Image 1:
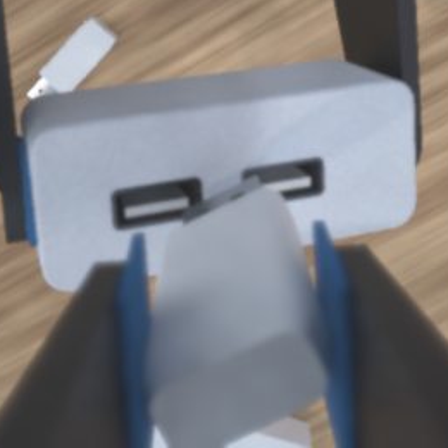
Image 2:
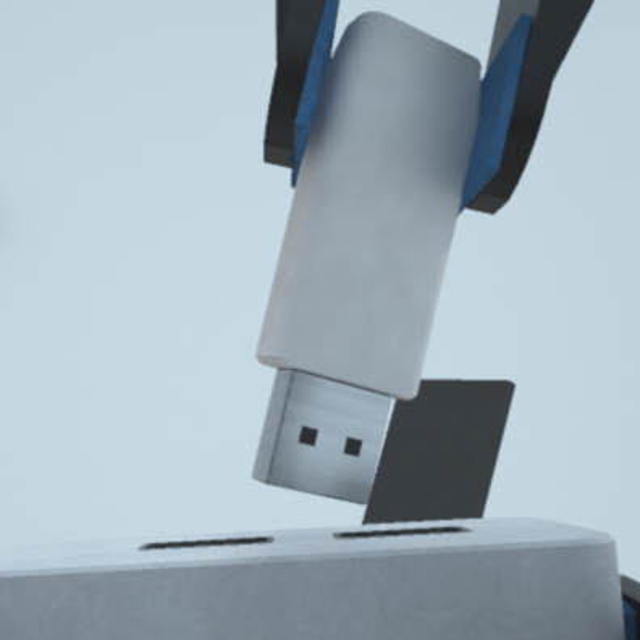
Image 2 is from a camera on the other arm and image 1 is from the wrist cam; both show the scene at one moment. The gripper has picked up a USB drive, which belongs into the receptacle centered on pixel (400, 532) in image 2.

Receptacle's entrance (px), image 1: (158,203)
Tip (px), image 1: (226,205)
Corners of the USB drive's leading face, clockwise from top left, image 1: (183,209), (256,174), (270,200), (196,236)
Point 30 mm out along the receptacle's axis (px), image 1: (218,290)
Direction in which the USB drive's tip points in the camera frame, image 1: [-0.02, -0.12, 0.99]
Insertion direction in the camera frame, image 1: [-0.31, -0.13, 0.94]
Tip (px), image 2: (308,492)
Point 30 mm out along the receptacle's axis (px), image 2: (379,251)
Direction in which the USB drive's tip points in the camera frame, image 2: [-0.23, 0.97, -0.05]
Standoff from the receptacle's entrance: 4.7 mm
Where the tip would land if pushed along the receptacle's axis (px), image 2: (311,537)
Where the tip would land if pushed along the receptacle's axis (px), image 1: (217,195)

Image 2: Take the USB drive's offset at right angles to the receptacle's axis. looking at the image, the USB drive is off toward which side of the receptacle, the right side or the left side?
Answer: the left side

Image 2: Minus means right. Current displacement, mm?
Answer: 9.2 mm

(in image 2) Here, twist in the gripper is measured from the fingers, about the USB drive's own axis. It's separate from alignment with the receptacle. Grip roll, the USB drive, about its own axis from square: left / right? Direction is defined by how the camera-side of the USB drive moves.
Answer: Right

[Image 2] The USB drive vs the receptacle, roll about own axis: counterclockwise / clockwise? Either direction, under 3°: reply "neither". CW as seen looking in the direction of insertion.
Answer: Counterclockwise

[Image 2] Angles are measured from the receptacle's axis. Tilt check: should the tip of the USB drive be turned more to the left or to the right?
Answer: right

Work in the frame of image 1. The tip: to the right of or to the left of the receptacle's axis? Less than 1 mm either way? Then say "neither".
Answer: Right
